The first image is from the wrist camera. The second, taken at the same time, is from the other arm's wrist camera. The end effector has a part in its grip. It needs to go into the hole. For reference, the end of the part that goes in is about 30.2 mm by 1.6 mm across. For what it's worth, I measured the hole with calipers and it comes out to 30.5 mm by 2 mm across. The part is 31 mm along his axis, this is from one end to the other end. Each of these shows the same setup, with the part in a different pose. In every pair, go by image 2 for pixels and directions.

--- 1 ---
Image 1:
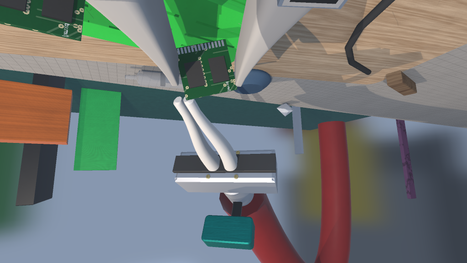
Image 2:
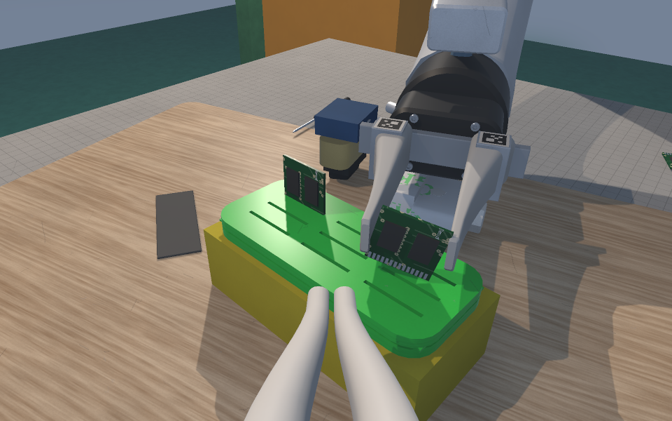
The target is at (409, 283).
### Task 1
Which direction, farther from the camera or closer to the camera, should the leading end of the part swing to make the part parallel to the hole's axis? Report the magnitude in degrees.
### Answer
Closer, 8.0°
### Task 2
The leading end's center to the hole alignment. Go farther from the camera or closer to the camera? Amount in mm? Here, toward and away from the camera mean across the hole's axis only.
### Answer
Closer, 4.4 mm
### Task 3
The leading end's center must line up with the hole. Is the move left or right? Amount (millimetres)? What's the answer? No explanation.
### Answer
Right, 6.6 mm
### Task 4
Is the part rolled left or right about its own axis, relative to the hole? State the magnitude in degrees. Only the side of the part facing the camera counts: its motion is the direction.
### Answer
Right, 24.6°
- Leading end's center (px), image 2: (396, 267)

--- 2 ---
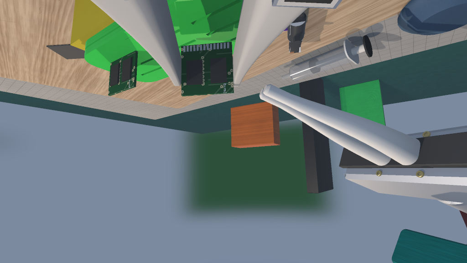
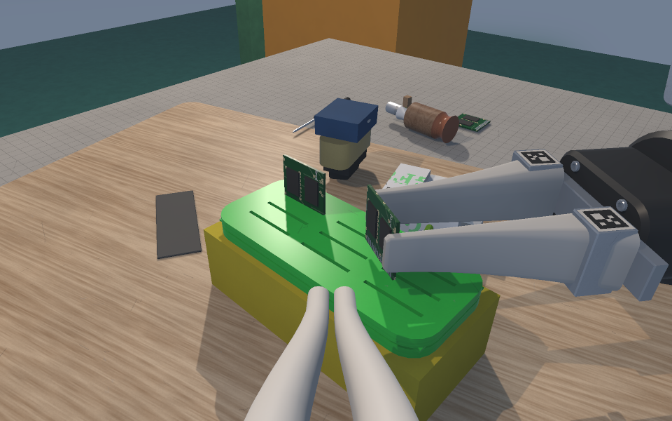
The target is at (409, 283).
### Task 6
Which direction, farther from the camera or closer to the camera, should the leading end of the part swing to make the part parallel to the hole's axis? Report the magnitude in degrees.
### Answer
Closer, 1.7°
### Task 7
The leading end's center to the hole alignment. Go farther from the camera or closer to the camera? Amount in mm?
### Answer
Closer, 8.2 mm
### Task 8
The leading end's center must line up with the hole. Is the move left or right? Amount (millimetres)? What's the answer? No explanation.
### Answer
Right, 14.3 mm
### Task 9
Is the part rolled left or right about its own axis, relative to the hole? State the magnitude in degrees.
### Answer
Left, 27.9°
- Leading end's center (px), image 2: (379, 258)

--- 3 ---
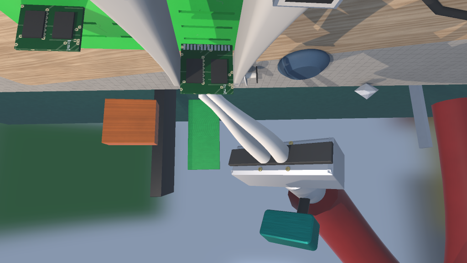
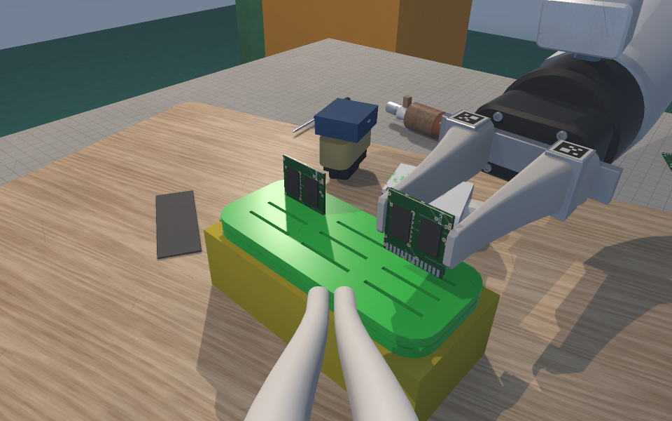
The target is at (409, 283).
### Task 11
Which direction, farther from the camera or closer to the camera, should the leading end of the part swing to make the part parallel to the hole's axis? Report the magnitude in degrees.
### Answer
Farther, 0.2°
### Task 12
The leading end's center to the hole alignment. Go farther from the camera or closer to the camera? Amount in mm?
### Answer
Closer, 0.1 mm
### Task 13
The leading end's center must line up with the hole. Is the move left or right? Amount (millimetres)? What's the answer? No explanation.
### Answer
Right, 0.1 mm
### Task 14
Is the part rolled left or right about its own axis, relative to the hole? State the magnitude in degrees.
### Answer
0.0°
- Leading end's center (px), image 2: (412, 262)
